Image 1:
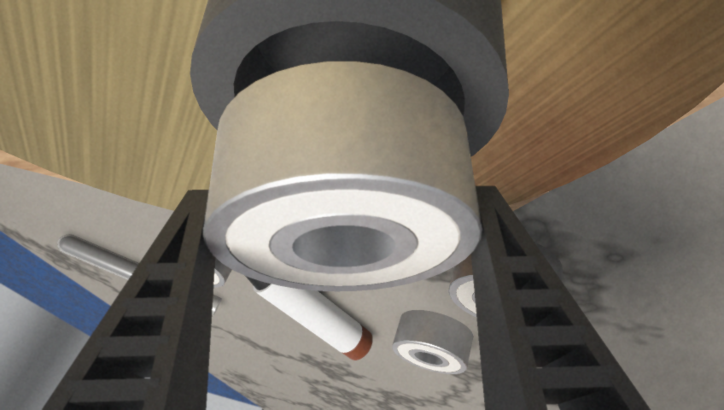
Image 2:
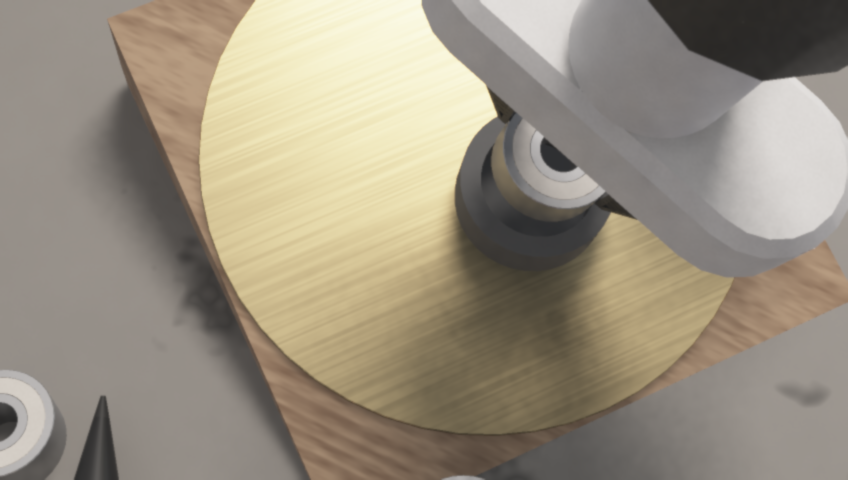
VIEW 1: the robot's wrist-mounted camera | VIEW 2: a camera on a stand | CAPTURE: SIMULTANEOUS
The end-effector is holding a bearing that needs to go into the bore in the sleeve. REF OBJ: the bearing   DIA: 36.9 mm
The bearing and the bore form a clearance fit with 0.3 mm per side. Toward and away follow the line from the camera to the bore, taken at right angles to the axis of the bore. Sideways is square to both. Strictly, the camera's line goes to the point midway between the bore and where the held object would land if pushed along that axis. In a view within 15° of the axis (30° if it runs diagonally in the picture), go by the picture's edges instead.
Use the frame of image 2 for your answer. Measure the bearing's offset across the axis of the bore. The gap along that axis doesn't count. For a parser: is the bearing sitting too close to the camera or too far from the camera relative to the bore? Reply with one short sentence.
It is too far from the camera.
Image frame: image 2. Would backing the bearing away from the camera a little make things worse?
Yes
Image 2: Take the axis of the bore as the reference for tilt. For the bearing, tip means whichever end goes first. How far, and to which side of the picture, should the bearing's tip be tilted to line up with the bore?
5.6° to the right
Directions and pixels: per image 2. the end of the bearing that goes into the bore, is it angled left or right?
left
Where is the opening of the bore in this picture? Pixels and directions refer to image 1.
(349, 110)
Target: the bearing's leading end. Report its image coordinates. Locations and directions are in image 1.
(343, 150)
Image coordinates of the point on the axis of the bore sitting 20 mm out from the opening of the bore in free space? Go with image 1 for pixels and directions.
(338, 219)
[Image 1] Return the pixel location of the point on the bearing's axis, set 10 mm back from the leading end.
(343, 208)
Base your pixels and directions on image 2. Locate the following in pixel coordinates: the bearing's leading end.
(548, 164)
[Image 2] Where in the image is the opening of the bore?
(538, 180)
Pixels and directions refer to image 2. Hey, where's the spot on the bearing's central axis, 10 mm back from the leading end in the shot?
(556, 156)
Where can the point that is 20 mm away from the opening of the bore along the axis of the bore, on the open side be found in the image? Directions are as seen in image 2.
(549, 160)
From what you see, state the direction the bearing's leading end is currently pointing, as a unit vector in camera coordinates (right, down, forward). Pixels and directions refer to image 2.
[-0.17, 0.23, 0.96]
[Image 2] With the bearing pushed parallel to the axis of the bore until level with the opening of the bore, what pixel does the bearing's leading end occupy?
(543, 174)
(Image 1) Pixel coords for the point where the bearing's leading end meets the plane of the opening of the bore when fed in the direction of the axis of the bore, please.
(348, 99)
